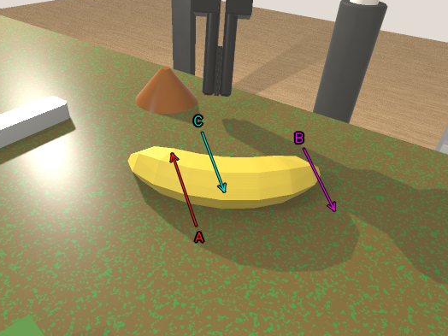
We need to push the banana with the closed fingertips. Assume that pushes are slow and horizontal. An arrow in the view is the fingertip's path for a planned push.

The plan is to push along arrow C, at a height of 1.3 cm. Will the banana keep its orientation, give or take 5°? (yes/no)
no
